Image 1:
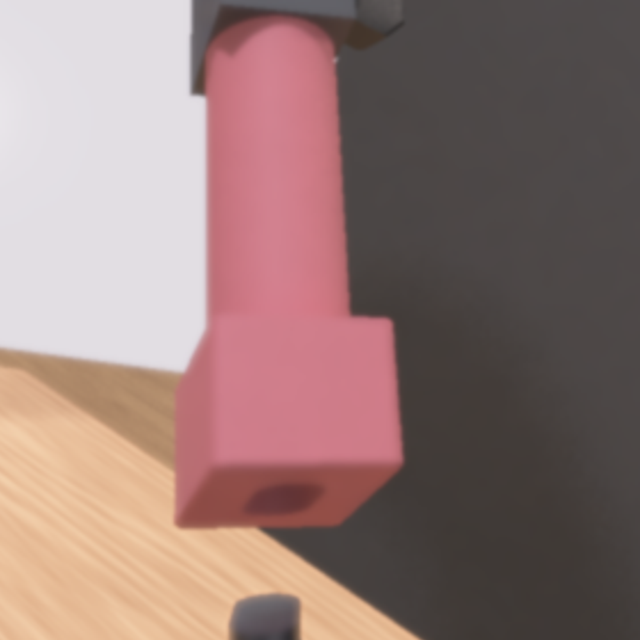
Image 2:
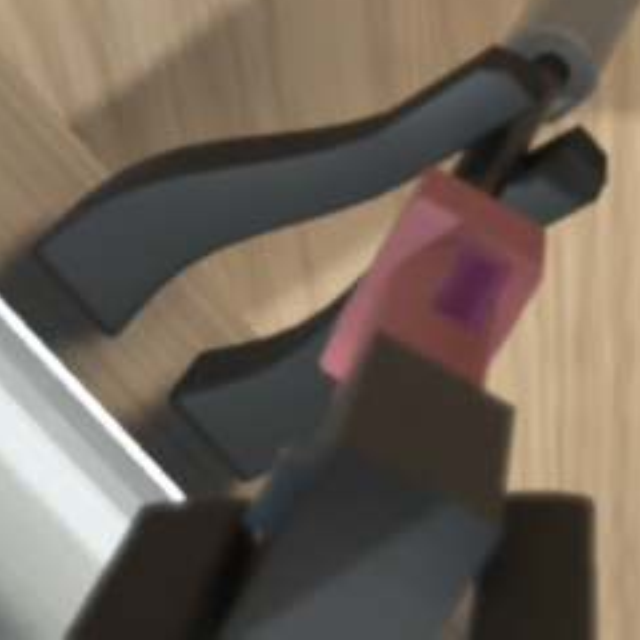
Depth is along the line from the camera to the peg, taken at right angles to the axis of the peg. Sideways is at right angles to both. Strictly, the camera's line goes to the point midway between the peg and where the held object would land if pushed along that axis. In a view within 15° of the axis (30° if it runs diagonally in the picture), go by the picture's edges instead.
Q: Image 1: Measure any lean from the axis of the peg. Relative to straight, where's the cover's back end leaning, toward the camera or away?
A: It's leaning away from the camera.

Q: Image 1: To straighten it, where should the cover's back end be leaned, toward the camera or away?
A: It should be leaned toward the camera.

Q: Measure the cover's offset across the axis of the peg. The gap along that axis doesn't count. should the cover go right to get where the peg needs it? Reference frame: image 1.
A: no

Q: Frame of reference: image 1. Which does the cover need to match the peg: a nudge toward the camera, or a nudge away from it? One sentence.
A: It needs a nudge toward the camera.

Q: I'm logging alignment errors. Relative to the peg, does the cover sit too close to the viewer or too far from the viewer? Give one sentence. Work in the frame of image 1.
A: It sits too far from the viewer.
